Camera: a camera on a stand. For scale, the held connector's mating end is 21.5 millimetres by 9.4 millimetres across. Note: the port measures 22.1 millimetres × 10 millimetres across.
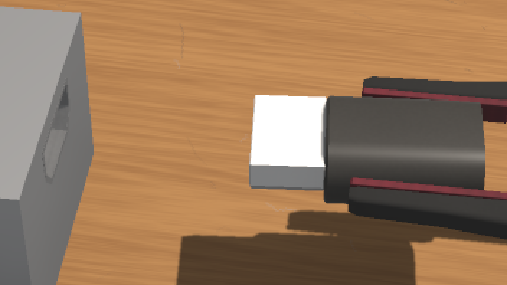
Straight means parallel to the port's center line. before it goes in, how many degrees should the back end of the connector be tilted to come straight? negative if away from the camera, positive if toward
+3°
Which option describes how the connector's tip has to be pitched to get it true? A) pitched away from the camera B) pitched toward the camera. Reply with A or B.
A
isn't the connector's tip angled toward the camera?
yes
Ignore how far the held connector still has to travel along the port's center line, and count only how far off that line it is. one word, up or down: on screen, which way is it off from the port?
up
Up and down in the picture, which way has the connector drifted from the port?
Up
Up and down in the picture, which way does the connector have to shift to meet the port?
Down
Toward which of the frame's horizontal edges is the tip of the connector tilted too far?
Toward the bottom edge
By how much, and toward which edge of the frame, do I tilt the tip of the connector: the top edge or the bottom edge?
2° toward the top edge
